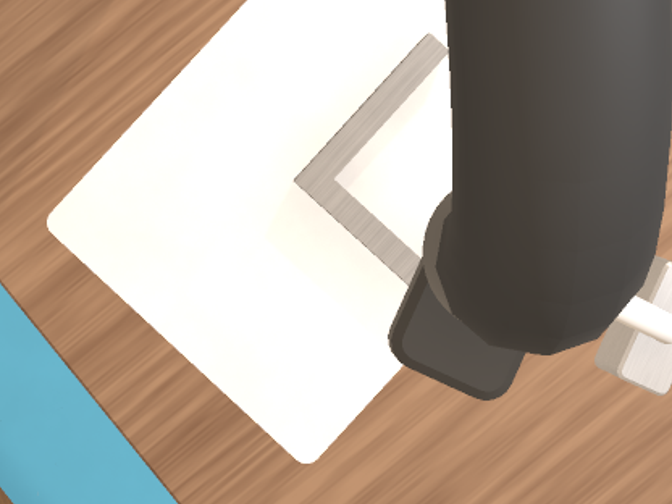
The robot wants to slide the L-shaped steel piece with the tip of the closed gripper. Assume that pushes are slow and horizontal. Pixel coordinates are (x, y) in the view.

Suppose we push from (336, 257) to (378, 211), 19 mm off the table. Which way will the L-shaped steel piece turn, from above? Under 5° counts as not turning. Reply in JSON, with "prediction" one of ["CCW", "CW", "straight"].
{"prediction": "CCW"}
